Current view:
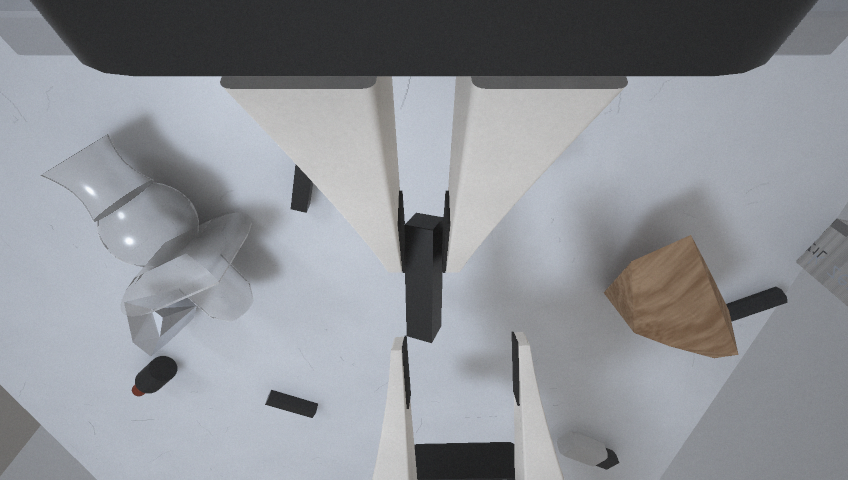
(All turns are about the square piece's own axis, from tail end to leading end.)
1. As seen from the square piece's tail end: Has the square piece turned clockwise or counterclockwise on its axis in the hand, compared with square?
clockwise

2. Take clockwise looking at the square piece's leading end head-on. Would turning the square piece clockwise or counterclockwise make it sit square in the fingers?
clockwise

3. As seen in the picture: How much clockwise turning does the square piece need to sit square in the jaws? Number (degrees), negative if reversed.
-22
